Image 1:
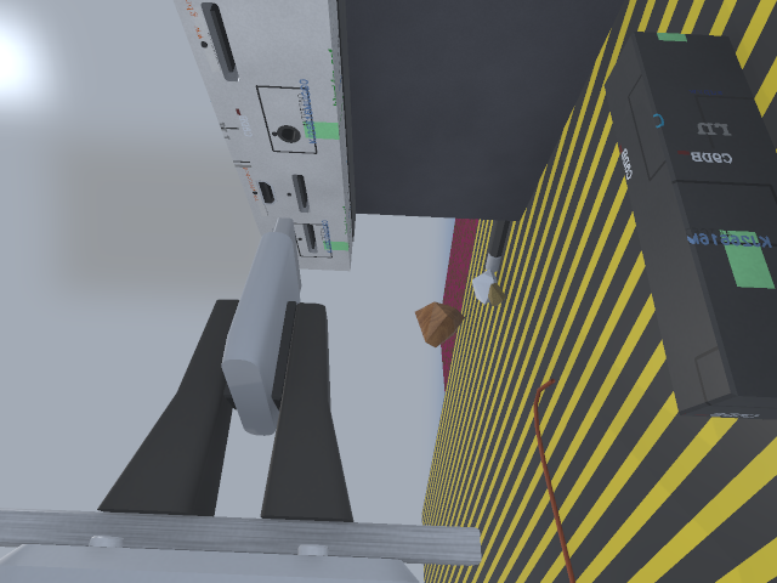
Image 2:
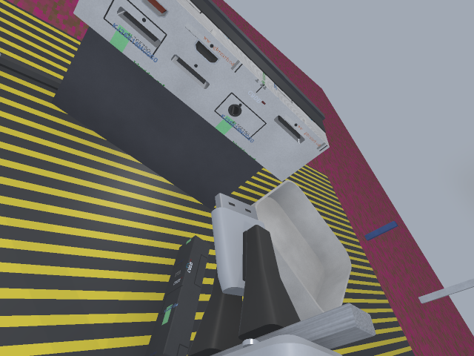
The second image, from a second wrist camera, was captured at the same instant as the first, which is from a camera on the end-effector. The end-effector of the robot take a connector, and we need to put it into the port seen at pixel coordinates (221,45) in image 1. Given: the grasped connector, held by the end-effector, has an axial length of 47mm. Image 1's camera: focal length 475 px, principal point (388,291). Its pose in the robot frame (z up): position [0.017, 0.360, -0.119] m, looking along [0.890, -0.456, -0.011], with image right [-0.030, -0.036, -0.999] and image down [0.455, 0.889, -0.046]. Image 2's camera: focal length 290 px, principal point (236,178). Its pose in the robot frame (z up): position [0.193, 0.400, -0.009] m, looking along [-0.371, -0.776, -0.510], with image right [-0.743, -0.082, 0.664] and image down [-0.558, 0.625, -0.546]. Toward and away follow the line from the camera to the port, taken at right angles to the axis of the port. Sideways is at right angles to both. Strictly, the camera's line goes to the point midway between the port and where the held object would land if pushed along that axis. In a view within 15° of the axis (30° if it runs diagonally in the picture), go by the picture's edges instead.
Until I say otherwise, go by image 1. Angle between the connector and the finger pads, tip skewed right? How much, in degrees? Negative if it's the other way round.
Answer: 0
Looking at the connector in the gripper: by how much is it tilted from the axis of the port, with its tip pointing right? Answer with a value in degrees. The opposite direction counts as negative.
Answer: 6
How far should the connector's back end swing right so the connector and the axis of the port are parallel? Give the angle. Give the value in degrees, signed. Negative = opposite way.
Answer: 6
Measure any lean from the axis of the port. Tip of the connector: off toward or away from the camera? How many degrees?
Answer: Away, 16°
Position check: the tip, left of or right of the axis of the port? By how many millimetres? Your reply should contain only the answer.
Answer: Right, 30.8 mm
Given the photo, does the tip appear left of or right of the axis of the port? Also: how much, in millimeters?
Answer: Right, 30.8 mm
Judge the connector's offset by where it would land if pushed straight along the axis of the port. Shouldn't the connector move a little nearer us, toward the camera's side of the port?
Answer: Yes
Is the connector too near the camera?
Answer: No
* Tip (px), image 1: (290,254)
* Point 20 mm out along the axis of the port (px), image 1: (208,90)
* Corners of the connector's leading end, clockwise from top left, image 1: (276,216), (293,217), (302,287), (287,286)
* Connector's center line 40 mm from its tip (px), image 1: (257,374)
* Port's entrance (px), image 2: (289,129)
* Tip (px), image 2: (235,202)
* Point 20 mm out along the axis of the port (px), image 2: (291,146)
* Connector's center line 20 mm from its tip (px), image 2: (242,236)
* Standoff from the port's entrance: 63.2 mm
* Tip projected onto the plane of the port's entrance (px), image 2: (243,138)
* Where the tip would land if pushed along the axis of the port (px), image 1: (314,95)
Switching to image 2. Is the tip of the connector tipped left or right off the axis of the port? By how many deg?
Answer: Left, 12°
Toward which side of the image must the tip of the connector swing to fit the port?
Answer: Right
